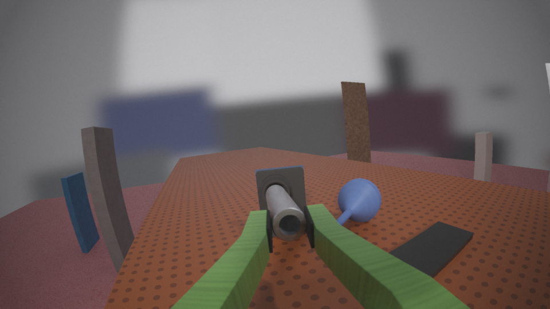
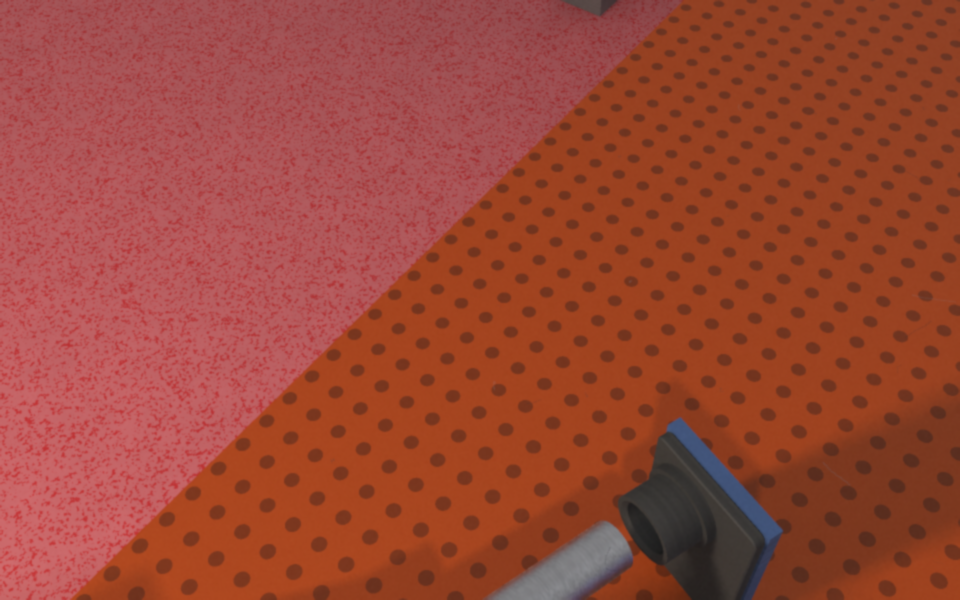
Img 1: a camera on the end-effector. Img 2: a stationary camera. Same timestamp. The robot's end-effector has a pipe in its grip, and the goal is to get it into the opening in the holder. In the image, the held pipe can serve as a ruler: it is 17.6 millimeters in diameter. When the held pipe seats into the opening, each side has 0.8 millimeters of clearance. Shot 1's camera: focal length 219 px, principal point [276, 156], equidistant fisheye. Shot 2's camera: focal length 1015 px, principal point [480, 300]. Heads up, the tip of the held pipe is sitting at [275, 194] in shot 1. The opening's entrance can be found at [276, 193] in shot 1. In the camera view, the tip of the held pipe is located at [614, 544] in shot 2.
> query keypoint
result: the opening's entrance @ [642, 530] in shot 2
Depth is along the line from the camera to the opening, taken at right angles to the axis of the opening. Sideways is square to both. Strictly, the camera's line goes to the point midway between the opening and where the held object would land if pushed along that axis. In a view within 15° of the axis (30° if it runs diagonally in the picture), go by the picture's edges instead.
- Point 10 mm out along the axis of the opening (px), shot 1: [276, 197]
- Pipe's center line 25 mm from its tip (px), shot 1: [278, 200]
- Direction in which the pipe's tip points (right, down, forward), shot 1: [-0.08, 0.00, 1.00]
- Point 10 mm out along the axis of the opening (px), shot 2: [617, 546]
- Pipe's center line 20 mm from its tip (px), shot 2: [567, 576]
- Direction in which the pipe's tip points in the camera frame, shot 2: [0.80, -0.40, 0.44]
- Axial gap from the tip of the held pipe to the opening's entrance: 11.4 mm
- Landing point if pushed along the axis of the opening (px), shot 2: [642, 526]
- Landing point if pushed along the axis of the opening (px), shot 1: [275, 191]
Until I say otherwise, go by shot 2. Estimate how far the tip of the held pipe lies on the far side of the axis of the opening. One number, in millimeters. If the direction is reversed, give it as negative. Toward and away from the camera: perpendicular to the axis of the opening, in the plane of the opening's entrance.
-2.4
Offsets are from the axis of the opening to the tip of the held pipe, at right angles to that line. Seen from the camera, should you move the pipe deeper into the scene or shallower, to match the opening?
Deeper
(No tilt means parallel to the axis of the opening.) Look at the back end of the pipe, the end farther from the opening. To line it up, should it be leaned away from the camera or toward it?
Away
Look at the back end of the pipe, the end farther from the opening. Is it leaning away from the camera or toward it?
Toward it
